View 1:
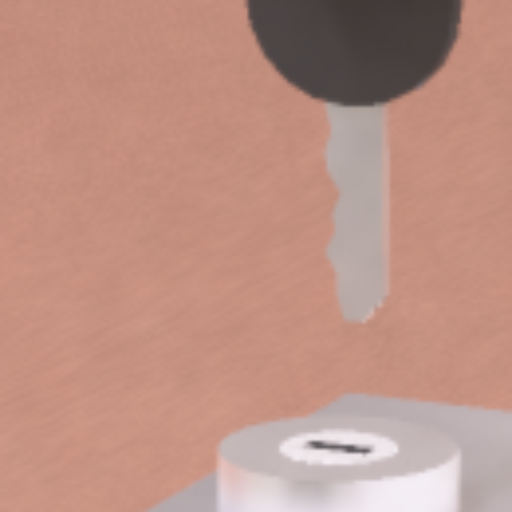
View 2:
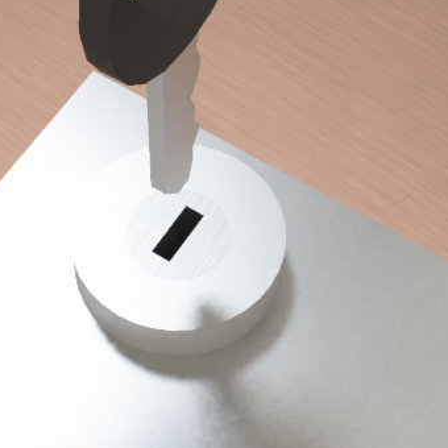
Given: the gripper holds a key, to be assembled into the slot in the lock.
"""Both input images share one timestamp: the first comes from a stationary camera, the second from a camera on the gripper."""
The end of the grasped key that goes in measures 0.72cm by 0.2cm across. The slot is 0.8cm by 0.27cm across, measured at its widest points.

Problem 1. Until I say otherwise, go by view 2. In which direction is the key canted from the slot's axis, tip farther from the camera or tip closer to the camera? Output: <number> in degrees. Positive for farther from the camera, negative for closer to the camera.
-0.6
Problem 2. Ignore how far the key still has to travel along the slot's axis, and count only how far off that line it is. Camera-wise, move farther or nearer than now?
Farther
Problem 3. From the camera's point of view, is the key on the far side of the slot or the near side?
The near side
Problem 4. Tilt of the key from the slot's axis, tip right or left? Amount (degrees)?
0.4 deg right
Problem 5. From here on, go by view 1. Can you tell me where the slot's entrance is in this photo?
(338, 447)
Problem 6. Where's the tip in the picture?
(357, 319)
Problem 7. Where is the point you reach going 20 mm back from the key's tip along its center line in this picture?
(354, 141)
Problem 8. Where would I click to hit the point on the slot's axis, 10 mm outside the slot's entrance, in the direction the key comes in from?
(338, 361)
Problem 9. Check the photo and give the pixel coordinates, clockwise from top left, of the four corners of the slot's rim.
(301, 446), (311, 440), (375, 448), (366, 454)
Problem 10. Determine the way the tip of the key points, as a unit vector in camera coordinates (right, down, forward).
[-0.02, 0.95, 0.32]
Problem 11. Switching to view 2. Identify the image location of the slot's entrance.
(178, 233)
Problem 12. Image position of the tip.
(176, 182)
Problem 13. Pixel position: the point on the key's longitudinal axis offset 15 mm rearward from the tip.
(175, 99)
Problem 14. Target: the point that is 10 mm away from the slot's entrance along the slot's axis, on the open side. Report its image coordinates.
(178, 189)
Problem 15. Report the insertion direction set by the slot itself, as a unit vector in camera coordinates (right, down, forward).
[0.01, 0.42, 0.91]
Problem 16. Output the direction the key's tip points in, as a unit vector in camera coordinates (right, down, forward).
[0.02, 0.43, 0.90]
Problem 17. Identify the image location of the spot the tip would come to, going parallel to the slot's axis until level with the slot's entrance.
(175, 248)
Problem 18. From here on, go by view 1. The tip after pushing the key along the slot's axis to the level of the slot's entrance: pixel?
(357, 447)
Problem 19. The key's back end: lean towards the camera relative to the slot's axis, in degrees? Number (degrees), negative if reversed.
0.5
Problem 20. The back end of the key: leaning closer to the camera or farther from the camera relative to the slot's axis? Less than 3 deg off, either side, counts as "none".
none
